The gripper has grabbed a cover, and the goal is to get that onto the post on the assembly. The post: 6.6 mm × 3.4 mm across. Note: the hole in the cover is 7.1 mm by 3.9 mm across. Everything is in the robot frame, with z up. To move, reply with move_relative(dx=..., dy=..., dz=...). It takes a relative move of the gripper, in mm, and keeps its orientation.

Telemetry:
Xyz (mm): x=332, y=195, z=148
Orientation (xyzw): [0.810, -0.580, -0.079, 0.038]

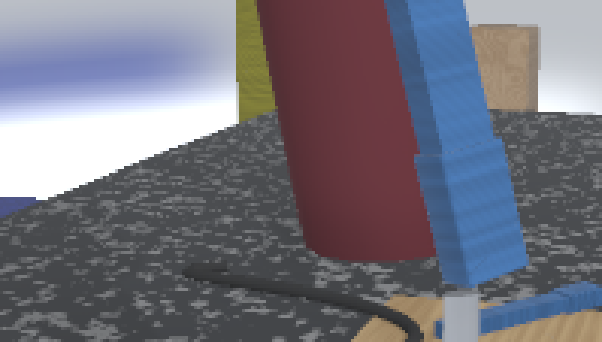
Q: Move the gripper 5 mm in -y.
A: move_relative(dx=0, dy=-5, dz=0)
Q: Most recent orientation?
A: [0.810, -0.580, -0.079, 0.038]
